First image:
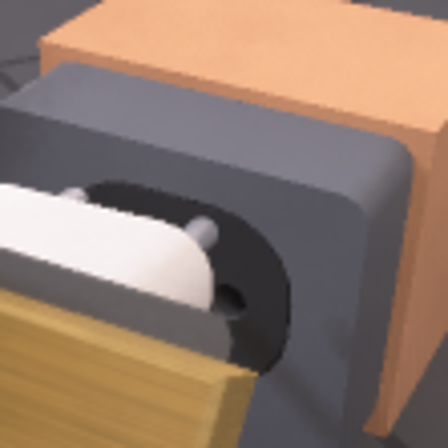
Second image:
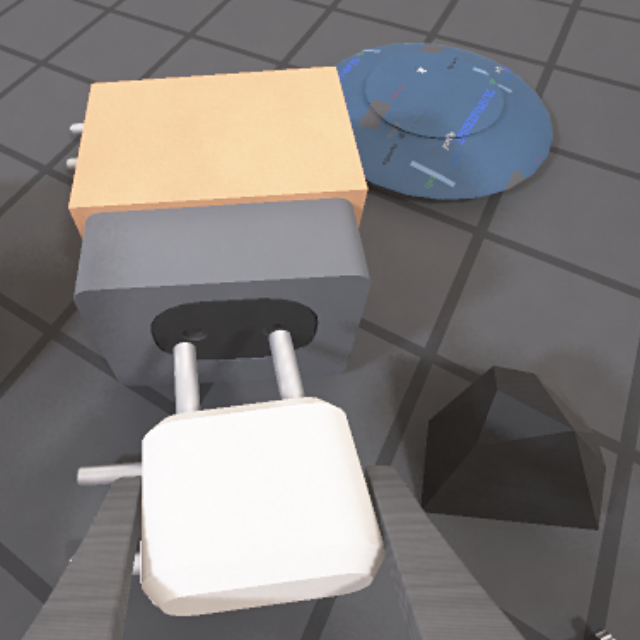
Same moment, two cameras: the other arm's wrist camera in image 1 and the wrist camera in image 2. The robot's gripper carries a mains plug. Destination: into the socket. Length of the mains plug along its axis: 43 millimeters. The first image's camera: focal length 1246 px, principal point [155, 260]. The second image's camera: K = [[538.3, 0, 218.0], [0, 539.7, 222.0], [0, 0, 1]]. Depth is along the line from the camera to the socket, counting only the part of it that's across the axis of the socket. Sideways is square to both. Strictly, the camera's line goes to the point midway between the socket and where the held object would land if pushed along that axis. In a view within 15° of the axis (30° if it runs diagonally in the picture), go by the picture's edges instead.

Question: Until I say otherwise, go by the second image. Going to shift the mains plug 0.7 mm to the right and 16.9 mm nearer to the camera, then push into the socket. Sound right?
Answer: Not yet. That move goes the wrong way. Tilt the mains plug's rear end 4.6° to the left and 10.2° further from the camera, pivoting on its tip. Shift the mains plug 0.7 mm to the right and 16.9 mm further from the camera. Then guide it straight in.
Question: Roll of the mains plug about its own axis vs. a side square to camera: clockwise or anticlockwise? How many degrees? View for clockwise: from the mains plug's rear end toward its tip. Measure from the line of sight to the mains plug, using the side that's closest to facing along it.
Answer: 1.3° clockwise
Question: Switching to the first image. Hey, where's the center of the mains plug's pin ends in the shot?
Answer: [139, 216]
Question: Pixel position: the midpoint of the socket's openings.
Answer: [170, 284]
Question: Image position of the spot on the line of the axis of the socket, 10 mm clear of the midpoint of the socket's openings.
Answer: [139, 317]
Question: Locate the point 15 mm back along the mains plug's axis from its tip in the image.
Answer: [94, 250]
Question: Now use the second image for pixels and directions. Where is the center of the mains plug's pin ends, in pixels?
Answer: [231, 340]
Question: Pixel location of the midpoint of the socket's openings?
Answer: [234, 332]
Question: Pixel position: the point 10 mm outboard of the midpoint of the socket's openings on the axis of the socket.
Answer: [236, 373]
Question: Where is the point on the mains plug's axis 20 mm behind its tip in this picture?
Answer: [245, 437]
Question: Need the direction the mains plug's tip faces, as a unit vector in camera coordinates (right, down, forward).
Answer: [-0.10, -0.66, 0.74]
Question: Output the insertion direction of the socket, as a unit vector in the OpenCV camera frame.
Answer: [-0.03, -0.79, 0.61]
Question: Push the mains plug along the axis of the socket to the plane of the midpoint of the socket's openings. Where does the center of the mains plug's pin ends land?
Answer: [229, 296]
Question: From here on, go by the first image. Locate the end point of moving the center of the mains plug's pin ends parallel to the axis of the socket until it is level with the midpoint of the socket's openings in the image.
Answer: [172, 186]
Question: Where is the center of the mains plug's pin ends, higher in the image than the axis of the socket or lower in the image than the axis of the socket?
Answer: Higher
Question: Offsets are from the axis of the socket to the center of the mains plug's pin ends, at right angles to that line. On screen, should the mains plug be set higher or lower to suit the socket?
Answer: lower
